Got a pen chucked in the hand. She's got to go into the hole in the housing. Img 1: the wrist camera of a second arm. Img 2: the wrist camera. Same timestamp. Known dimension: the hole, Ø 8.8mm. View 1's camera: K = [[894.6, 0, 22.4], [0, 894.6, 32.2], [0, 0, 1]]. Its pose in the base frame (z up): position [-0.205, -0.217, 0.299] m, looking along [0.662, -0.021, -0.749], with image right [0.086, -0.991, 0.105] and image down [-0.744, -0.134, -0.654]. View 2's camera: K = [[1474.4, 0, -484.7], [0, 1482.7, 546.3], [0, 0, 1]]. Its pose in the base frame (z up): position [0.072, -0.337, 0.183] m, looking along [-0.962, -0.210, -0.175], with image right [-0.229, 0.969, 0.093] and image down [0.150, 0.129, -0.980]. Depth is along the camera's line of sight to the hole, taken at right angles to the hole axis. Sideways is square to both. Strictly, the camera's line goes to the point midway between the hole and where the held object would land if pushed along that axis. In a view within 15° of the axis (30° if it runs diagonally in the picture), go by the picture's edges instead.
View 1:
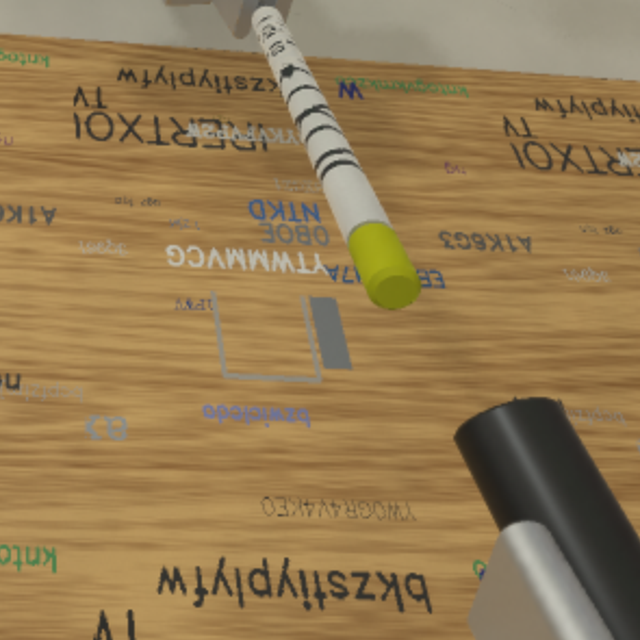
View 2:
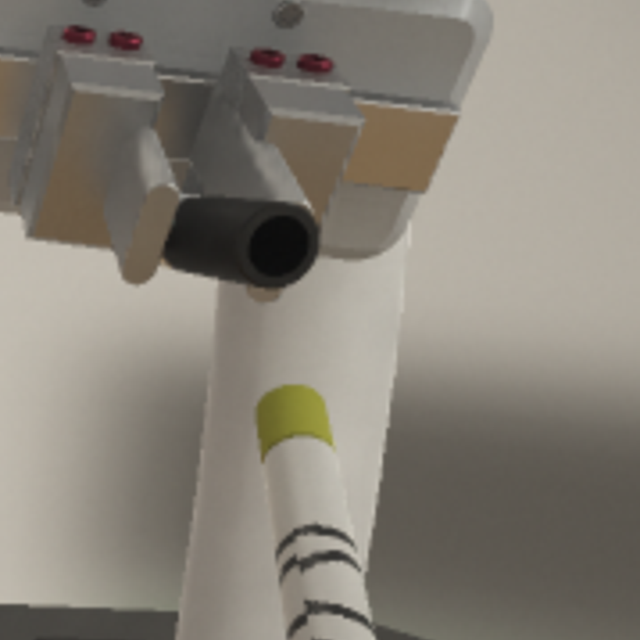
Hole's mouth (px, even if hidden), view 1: (504, 419)
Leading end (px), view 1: (396, 292)
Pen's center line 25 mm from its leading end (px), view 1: (355, 206)
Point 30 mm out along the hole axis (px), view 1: (387, 206)
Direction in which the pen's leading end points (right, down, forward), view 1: [-0.09, 0.35, -0.93]
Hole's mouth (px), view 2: (278, 246)
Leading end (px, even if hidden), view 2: (289, 407)
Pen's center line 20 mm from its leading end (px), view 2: (304, 492)
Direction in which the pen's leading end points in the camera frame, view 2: [0.31, -0.57, 0.76]
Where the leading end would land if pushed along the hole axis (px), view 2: (196, 375)
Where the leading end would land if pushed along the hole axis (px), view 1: (489, 473)
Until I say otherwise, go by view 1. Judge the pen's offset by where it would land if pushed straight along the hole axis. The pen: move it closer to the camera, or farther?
Closer
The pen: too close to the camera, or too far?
Too far
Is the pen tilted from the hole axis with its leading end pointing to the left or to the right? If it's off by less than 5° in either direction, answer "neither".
neither
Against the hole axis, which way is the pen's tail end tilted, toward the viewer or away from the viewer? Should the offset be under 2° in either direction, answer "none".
Away
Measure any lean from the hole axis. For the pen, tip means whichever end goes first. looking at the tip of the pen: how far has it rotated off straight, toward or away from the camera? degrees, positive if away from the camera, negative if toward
-28°
